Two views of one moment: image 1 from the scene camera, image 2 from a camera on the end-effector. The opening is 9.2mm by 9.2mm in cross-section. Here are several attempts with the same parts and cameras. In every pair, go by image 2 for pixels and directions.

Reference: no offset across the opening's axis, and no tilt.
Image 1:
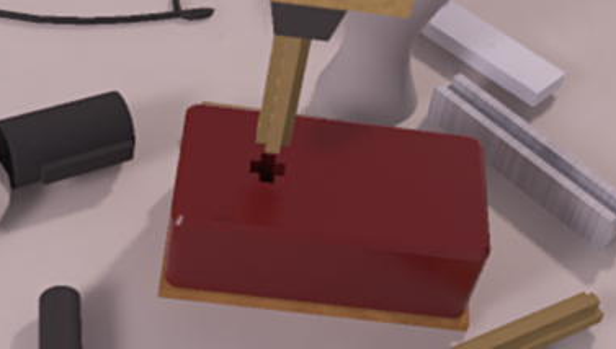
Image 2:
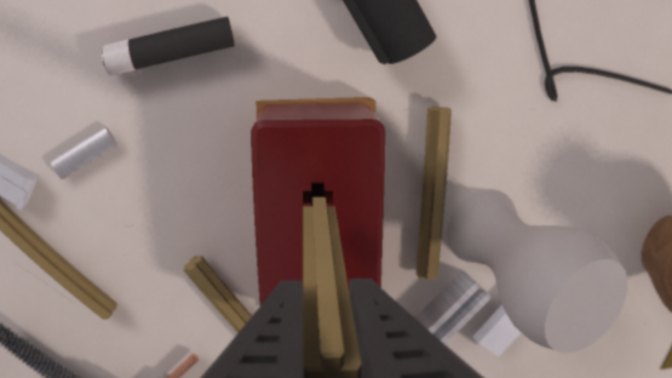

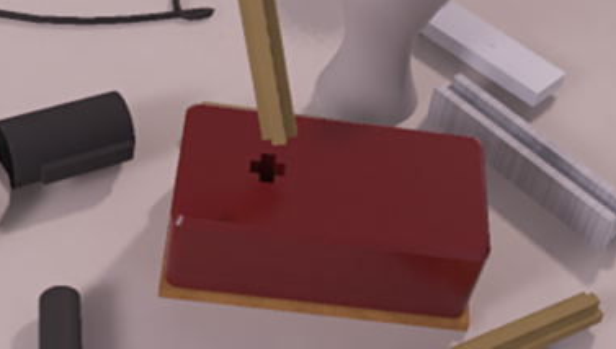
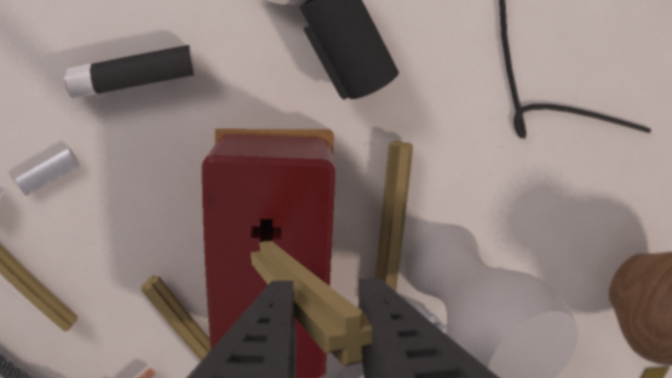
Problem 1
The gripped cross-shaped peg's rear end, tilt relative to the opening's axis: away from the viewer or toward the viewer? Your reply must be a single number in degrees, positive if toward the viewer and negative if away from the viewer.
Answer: 18

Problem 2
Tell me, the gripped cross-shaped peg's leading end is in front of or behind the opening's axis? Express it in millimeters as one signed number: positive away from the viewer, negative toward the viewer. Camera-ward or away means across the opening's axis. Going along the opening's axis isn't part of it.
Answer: 1

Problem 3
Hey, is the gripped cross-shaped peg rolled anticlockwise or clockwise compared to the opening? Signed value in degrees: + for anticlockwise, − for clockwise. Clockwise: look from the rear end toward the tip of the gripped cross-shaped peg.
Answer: 3

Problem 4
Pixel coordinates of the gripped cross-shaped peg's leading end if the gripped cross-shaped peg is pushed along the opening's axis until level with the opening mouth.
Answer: (269, 237)

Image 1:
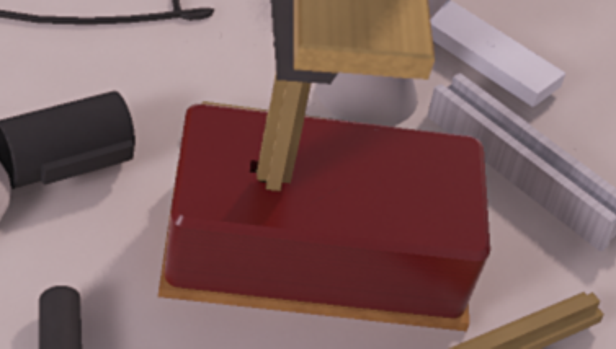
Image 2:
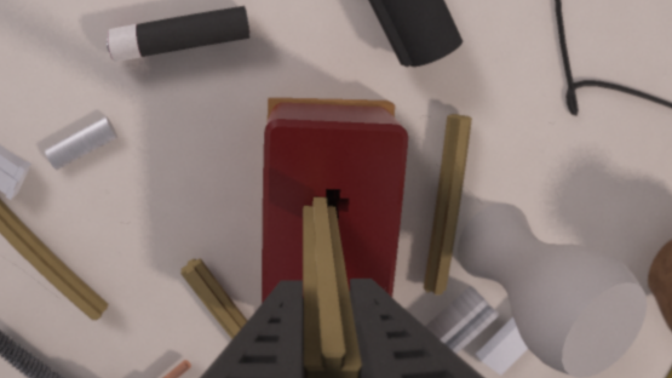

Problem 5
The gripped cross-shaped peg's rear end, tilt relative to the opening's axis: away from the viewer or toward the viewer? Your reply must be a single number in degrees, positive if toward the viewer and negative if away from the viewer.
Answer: 0

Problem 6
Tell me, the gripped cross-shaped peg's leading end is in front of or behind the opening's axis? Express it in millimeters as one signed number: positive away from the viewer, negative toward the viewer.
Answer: 1

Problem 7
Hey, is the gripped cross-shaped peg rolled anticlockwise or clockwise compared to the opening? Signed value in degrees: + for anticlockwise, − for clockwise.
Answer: 1

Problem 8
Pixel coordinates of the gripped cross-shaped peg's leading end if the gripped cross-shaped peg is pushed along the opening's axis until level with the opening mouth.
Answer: (318, 209)
